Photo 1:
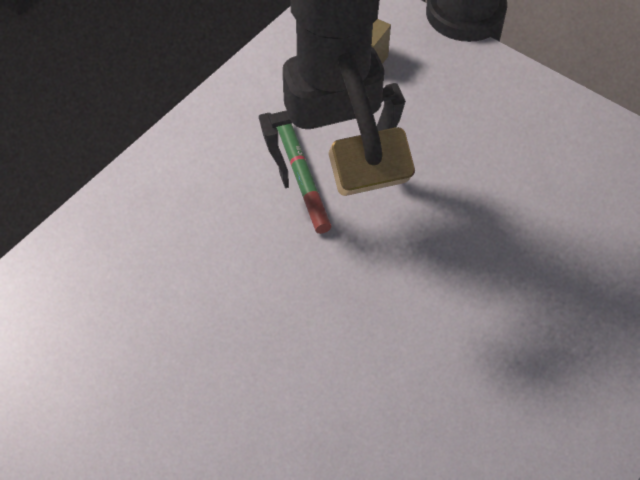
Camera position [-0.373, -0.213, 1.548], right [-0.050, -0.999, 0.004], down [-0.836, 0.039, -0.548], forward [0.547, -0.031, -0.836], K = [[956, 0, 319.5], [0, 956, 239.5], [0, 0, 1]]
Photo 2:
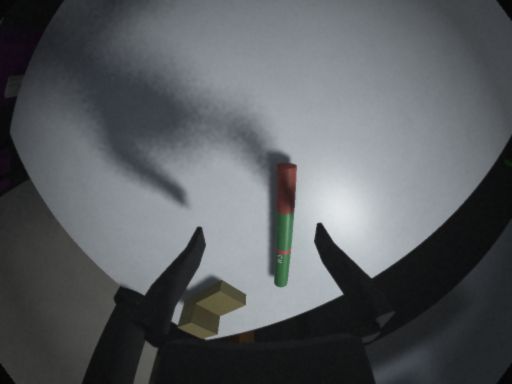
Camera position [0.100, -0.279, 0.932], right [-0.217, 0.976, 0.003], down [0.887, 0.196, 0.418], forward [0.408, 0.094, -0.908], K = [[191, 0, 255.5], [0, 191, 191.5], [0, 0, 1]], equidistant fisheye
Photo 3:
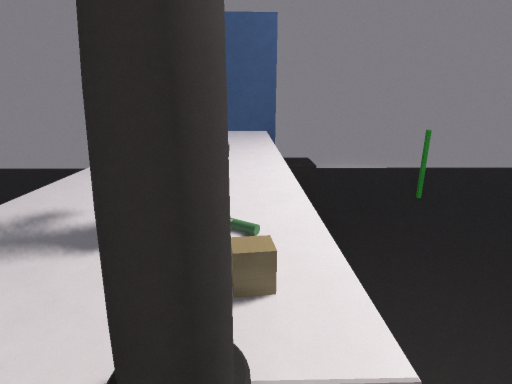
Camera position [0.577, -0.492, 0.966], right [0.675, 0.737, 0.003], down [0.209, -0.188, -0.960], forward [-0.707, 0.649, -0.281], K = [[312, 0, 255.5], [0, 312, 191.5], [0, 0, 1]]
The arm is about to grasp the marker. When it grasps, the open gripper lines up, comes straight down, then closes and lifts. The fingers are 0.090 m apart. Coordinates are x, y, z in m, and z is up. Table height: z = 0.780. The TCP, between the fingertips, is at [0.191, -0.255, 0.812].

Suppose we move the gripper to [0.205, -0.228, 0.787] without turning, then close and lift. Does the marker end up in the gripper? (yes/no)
yes

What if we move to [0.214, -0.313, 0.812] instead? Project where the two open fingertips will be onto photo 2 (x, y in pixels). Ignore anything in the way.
[143, 241] and [238, 244]

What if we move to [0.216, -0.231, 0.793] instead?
[231, 249] and [322, 244]

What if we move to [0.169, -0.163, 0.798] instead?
[316, 225] and [395, 217]
